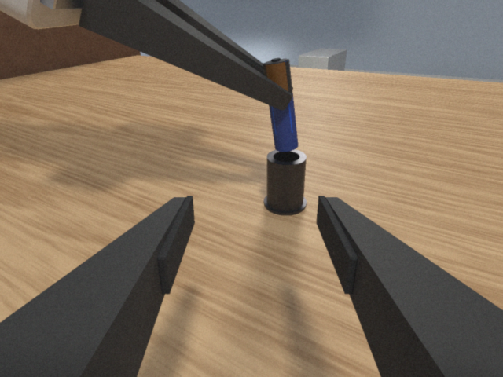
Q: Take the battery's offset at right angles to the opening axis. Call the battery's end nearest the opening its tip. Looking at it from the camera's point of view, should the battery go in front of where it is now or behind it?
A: front

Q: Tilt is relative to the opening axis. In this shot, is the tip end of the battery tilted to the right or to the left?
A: It's tilted to the right.
